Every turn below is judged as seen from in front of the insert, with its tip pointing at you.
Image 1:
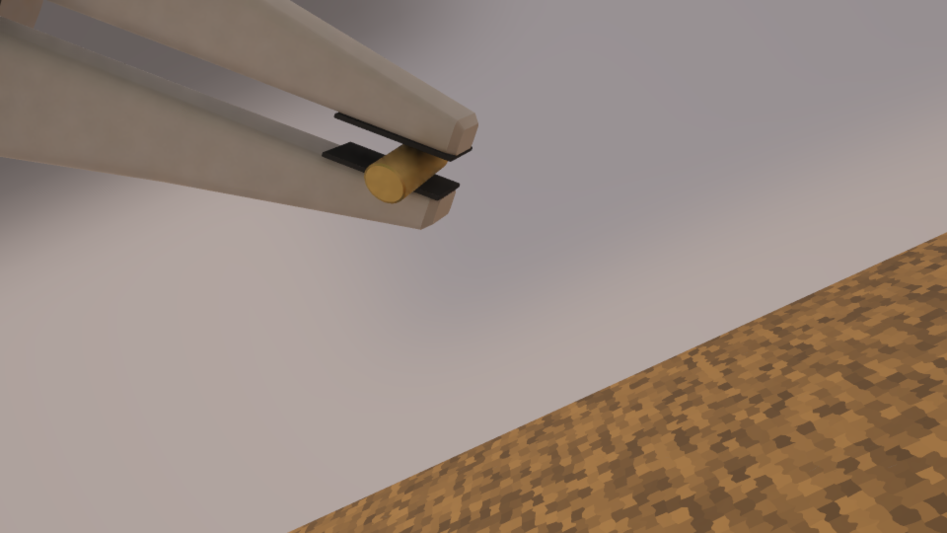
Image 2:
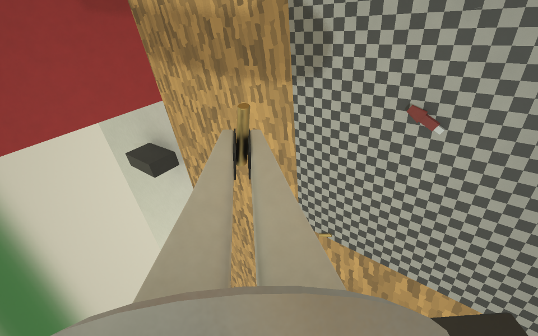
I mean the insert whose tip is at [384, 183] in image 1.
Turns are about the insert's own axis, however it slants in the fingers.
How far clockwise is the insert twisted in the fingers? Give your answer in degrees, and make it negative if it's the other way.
20.7
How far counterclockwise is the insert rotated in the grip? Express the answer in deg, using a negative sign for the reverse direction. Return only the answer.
-20.7
